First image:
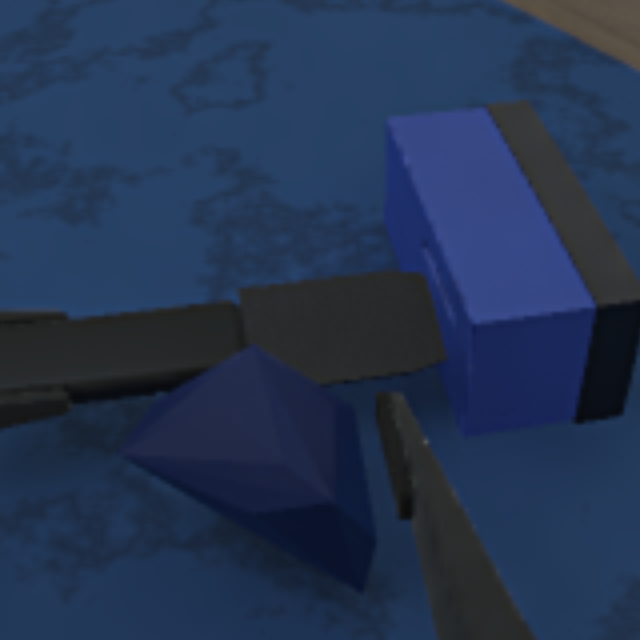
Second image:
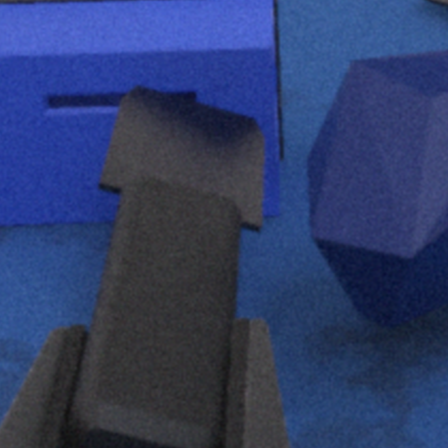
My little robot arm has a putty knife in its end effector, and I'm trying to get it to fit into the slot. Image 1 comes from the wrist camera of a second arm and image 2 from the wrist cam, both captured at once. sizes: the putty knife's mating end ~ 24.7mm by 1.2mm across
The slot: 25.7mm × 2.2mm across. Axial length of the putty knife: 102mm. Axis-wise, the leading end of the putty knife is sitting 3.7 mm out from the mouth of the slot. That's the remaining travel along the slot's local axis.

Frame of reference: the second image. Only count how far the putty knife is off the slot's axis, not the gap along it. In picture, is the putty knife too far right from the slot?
Yes

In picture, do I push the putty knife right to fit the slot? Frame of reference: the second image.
No

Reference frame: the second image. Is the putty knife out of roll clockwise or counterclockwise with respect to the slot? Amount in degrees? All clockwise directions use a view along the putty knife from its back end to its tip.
Clockwise, 19 deg

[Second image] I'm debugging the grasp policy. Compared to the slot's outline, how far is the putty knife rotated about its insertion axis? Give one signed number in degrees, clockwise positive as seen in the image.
19°

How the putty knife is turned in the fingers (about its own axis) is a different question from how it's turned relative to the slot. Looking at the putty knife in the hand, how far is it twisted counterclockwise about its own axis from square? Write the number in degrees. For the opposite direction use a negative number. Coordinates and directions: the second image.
-19

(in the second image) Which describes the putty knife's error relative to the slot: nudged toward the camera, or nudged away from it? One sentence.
It's nudged toward the camera.

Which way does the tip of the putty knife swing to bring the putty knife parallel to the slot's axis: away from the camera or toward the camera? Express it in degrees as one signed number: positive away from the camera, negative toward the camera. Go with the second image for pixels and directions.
0

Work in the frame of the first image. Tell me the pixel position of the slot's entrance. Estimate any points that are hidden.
(437, 278)

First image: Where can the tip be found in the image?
(436, 316)

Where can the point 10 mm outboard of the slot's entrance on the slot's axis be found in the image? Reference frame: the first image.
(393, 284)

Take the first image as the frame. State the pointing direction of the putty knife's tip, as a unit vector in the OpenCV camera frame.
[0.99, -0.12, 0.09]

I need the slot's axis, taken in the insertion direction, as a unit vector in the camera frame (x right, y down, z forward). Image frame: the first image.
[0.99, -0.12, 0.09]

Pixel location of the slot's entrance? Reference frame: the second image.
(121, 102)

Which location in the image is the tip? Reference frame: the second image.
(195, 102)

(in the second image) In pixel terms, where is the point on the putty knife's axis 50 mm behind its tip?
(176, 238)

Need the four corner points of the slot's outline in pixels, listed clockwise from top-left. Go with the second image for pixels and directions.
(47, 98), (195, 93), (196, 105), (48, 110)

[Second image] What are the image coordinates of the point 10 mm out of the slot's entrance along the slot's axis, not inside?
(116, 124)

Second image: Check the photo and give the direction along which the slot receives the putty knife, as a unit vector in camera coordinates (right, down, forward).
[-0.05, -0.38, 0.92]

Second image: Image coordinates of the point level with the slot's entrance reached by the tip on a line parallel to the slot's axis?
(196, 95)

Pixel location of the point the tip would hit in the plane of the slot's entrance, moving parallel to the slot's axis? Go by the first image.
(453, 313)
